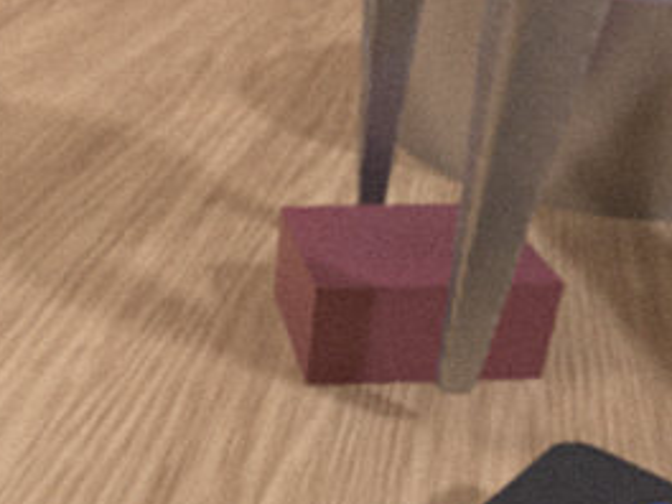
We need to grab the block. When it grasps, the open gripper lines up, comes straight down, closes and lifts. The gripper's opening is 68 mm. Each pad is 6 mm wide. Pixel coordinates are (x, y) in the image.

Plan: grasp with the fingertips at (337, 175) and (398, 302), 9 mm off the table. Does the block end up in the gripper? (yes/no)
no
